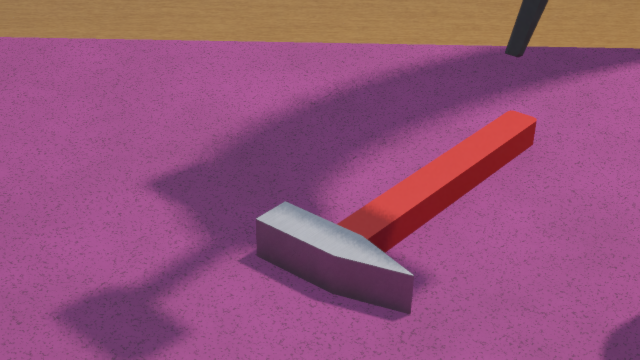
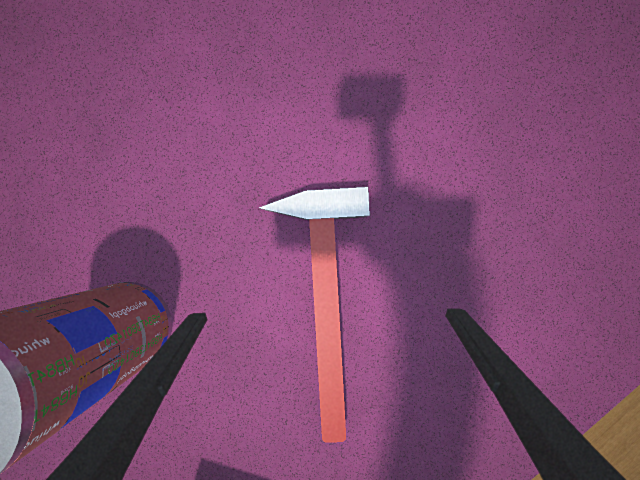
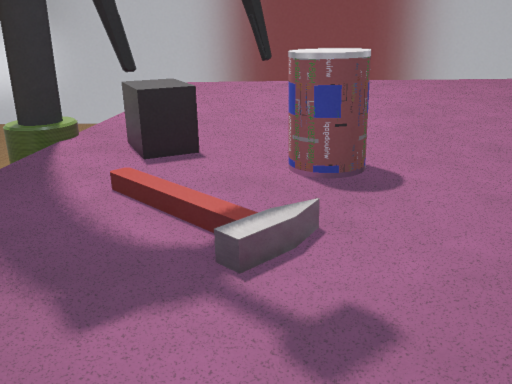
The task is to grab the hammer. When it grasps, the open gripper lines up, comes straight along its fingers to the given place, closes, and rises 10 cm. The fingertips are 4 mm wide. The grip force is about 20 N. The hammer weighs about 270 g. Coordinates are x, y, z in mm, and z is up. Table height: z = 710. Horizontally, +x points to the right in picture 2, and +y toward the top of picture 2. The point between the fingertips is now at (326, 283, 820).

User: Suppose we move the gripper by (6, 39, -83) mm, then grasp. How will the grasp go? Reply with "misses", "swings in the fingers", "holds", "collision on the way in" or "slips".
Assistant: misses

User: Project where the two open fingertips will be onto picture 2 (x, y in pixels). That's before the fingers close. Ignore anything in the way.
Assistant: (265, 227) and (401, 224)

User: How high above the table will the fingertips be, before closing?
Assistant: 27 mm

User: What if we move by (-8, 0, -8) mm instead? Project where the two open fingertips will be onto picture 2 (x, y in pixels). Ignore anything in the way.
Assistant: (196, 309) and (418, 306)

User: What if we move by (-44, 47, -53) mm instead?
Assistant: (174, 214) and (333, 211)

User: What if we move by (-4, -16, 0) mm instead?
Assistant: (197, 352) and (435, 348)

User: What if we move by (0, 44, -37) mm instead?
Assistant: (235, 217) and (415, 213)
